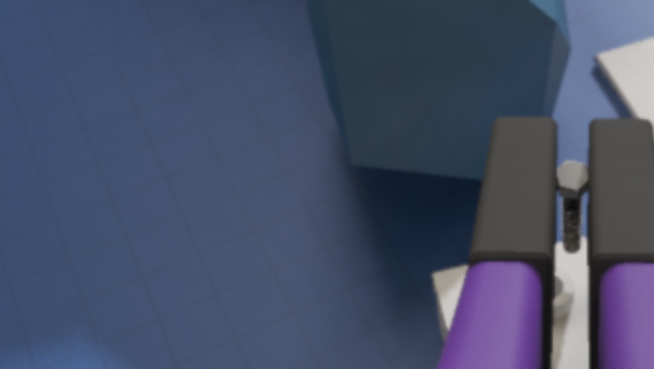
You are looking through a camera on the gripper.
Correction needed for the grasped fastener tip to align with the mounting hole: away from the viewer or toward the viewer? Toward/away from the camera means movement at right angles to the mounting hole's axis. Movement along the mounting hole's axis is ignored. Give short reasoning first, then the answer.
Leading end at [571, 246], mounting hole at [549, 286]
Gap along the axis ≈ 3.7 mm
Pushed straight in, it lands at [571, 260]
Its miss has a component of 25.5 px away from the viewer
Scale that way ≈ 5.34 px/mm
Offset = 25.5 / 5.34 = 4.8 mm
Answer: Toward

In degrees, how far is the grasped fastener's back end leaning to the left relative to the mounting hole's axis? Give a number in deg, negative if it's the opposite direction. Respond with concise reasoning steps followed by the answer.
Leading end at [571, 246]
20 mm back along its center line: [572, 181]
If it were straight, that would be at [572, 160]
The difference has a component of 0.5 px to the left
At about 7.19 px/mm, that's 0.5 / 7.19 = 0.1 mm
Its back end leans asin(0.1 / 20) = 0° that way
Answer: 0

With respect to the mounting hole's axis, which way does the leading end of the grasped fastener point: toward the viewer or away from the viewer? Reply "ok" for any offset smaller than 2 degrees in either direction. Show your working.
If it were straight, the grasped fastener would be seen about 37° from end-on
It's seen about 26° from end-on
Its back end leans 37 - 26 = 11° toward the viewer, so its leading end points away from the viewer
Answer: Away
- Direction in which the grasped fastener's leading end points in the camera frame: [0.00, 0.54, 0.84]
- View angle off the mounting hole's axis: 35 degrees
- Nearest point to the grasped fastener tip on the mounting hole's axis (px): [548, 271]
